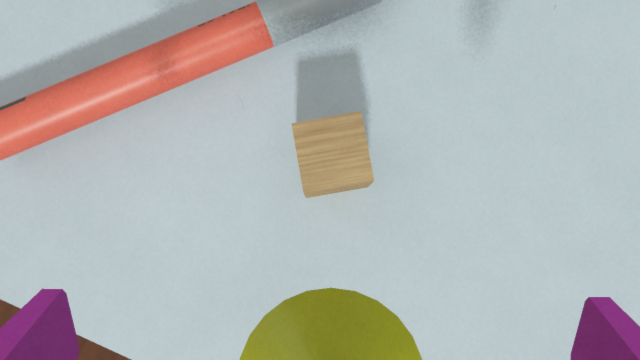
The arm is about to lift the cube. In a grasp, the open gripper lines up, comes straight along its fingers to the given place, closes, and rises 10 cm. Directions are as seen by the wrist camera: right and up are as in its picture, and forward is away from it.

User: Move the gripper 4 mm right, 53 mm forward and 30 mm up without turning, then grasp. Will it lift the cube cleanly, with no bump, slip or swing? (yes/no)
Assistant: no
